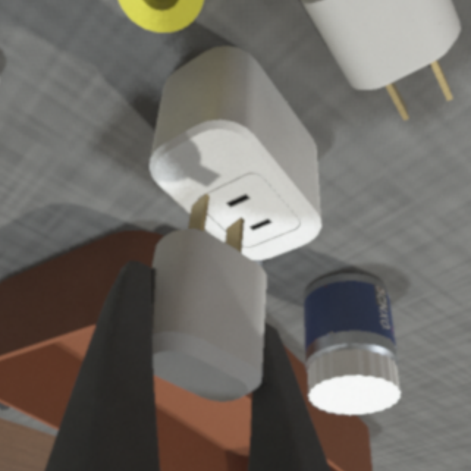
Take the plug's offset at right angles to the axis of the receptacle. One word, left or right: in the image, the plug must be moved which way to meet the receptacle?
right
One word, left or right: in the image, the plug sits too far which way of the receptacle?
left
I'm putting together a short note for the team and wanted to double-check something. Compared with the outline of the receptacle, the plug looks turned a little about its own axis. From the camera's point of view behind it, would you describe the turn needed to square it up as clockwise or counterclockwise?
Clockwise
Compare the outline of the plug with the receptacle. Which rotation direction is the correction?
Clockwise
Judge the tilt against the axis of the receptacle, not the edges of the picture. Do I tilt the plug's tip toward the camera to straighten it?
Yes.
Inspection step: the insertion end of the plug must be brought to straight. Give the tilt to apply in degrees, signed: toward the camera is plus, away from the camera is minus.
2°
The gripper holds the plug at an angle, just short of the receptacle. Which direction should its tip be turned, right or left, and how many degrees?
Left, 2 degrees
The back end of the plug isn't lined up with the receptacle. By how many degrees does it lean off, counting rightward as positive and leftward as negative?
-2°
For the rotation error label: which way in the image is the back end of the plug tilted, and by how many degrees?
Left, 2°
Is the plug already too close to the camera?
Yes
